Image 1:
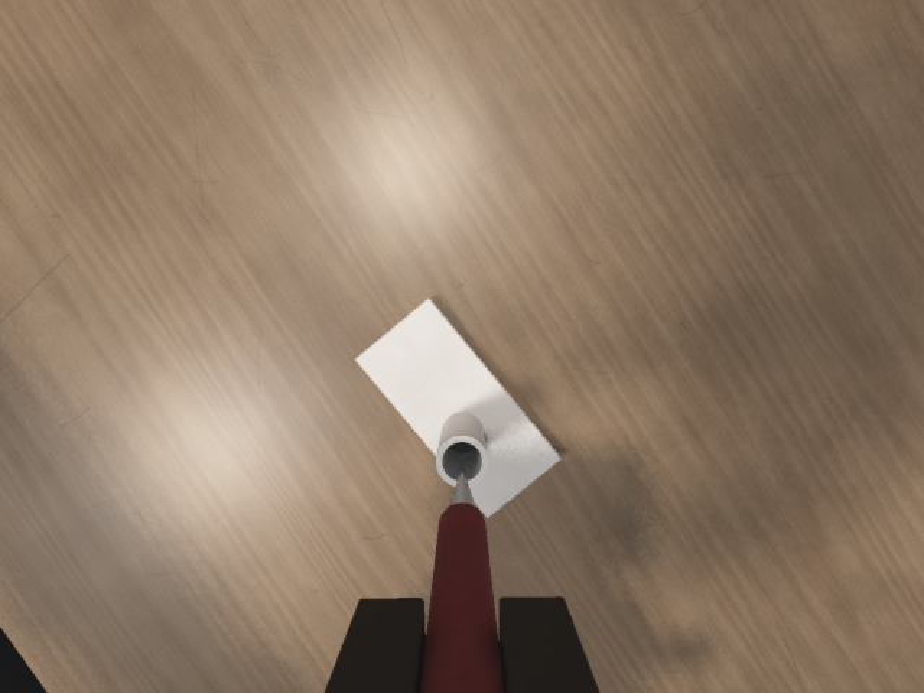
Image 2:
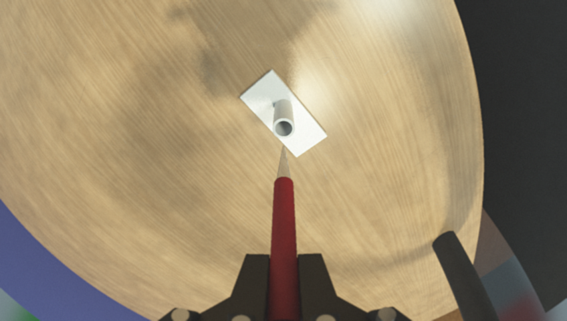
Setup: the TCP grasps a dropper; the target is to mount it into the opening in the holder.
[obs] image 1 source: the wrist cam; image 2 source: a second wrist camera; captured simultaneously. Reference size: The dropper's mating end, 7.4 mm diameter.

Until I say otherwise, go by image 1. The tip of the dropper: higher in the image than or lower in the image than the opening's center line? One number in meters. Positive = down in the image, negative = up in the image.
-0.0017
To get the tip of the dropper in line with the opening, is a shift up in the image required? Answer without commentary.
no
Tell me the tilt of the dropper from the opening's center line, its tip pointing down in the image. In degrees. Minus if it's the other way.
0
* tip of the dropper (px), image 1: (462, 475)
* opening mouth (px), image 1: (462, 461)
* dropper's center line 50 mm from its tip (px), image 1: (462, 556)
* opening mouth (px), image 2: (283, 128)
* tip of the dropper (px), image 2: (283, 146)
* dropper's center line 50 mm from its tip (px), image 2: (283, 206)
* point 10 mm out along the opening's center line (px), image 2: (283, 135)
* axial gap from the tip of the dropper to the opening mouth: 0.0208 m
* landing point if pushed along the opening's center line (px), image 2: (283, 131)
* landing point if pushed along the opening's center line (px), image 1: (462, 455)
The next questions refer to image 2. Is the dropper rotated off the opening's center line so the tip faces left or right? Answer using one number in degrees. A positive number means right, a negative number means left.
0
